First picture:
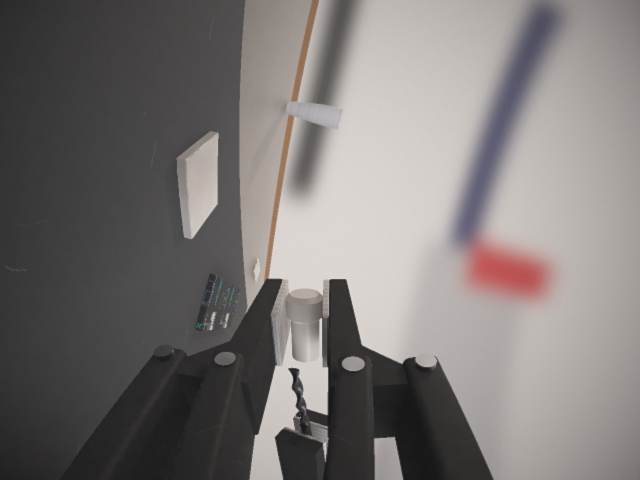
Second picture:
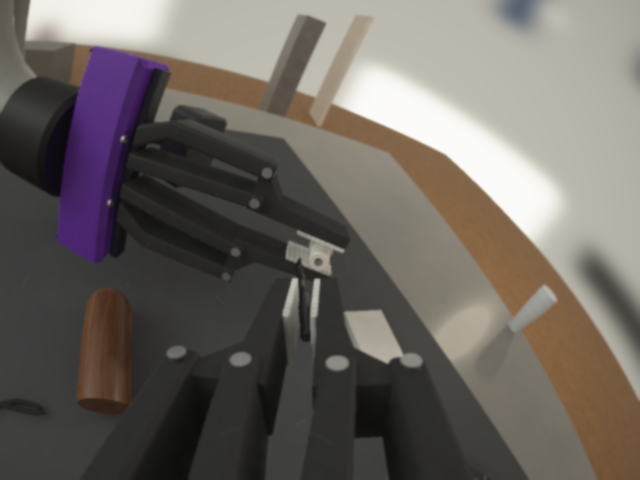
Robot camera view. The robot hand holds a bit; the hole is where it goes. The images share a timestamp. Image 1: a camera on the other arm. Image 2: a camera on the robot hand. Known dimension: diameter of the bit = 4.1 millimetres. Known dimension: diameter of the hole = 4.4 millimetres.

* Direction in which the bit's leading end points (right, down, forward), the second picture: [-0.10, -0.34, 0.94]
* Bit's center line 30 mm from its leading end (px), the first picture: (304, 422)
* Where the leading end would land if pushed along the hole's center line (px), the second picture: (299, 260)
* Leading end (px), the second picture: (299, 261)
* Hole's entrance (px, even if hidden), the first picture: (305, 356)
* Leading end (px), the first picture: (293, 369)
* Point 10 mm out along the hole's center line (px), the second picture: (316, 271)
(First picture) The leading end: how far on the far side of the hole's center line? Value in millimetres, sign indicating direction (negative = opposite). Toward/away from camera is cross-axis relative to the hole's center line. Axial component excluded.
-8
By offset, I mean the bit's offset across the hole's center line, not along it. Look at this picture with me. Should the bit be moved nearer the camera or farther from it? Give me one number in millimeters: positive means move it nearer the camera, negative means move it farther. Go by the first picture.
-8 mm
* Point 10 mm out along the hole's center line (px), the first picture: (306, 378)
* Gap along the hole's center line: 1 mm
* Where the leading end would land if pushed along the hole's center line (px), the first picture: (293, 368)
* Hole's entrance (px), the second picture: (318, 262)
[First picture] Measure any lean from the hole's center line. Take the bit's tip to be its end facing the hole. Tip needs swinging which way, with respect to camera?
Away from the camera.
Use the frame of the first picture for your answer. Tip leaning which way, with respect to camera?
Toward the camera.
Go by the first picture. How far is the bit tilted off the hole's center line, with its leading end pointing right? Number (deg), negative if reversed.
-5
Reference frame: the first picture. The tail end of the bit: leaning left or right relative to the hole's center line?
Right
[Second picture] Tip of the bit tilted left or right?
Left
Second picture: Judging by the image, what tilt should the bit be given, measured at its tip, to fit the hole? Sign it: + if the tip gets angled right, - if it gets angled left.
10°
